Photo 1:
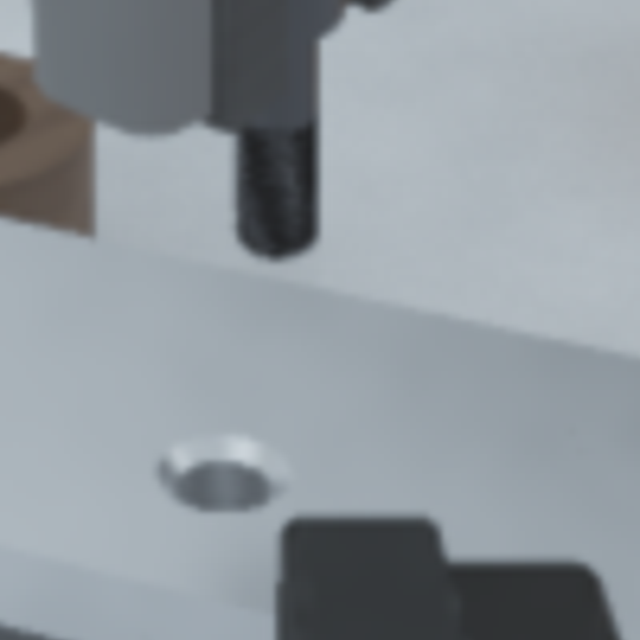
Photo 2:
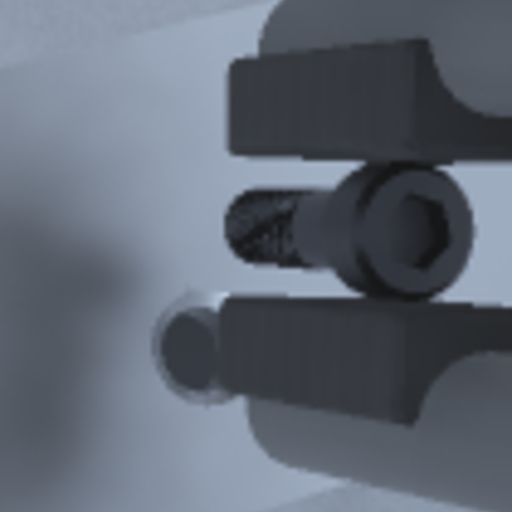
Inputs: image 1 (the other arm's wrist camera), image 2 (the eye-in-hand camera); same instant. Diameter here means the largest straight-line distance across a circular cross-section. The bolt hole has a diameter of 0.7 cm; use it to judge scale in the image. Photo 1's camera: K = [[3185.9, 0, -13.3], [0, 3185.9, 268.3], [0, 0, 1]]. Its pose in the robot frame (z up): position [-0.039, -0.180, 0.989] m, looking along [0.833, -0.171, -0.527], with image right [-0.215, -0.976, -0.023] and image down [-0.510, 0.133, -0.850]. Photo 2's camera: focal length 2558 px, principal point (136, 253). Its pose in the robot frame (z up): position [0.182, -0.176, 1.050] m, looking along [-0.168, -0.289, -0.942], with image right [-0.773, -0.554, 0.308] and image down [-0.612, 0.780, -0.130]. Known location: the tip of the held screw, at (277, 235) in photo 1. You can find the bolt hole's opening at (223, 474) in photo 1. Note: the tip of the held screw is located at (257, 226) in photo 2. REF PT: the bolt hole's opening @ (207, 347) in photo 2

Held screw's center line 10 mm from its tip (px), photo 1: (276, 124)
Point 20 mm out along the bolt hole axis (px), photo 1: (228, 232)
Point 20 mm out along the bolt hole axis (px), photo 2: (298, 321)
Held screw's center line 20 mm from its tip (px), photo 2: (382, 230)
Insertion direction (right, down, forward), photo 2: [-0.31, 0.13, 0.94]
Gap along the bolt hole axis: 16 mm
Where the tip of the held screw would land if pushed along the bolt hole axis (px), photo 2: (189, 253)
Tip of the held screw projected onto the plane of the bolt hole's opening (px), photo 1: (272, 419)
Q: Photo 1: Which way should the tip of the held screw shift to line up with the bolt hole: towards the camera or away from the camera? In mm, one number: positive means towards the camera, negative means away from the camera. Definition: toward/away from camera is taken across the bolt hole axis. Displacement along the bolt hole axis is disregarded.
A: +7
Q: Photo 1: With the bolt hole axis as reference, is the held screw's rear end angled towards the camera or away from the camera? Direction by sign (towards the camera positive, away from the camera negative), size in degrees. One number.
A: +10
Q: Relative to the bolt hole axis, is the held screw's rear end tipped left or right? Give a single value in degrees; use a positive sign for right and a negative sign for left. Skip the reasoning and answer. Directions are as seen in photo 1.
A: -1
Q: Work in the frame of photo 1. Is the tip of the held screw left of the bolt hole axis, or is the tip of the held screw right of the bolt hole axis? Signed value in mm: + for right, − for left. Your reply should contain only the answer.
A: +3
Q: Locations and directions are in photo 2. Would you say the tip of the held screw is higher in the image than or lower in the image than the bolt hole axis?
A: Higher
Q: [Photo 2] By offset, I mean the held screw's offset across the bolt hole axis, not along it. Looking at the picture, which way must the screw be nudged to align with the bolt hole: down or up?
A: Down
